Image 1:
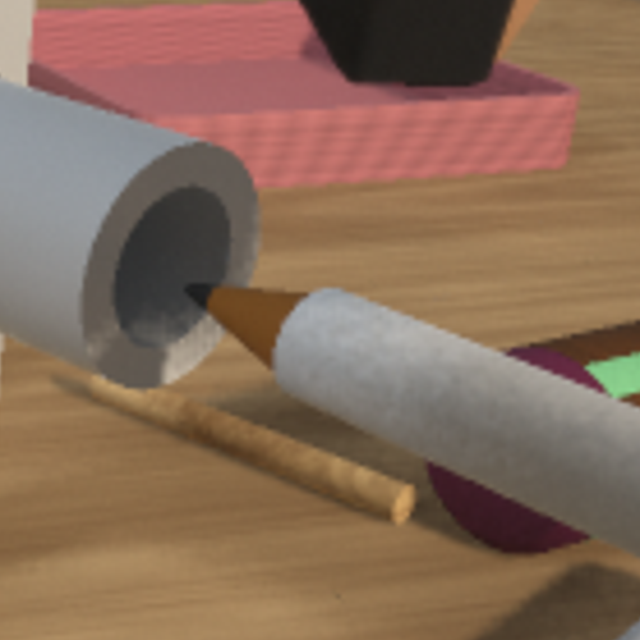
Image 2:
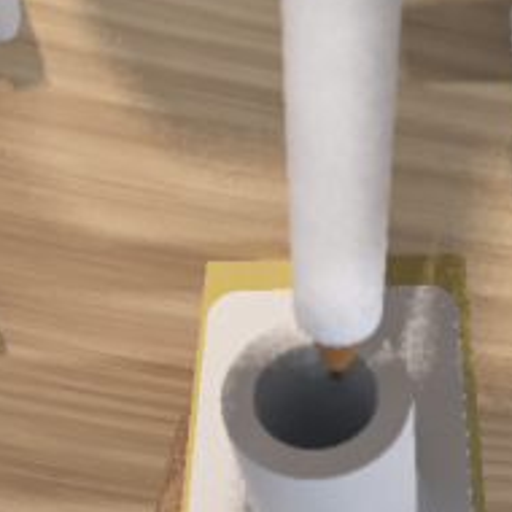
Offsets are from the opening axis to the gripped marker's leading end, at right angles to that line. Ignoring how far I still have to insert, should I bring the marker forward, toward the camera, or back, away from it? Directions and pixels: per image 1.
I should bring it back.

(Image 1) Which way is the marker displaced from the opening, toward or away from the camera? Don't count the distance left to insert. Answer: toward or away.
toward

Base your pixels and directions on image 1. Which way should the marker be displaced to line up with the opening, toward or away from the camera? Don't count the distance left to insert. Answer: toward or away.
away

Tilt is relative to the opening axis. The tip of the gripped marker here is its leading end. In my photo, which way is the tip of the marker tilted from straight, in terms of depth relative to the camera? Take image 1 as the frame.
Away from the camera

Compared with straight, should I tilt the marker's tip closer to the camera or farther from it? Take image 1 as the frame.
Closer to the camera.

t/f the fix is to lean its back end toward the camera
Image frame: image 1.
false

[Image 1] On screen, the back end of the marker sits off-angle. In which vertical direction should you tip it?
Up

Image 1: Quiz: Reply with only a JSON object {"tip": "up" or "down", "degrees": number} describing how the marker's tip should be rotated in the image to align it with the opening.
{"tip": "down", "degrees": 2}

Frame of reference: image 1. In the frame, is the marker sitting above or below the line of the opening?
Below

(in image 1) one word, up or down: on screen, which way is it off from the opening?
down
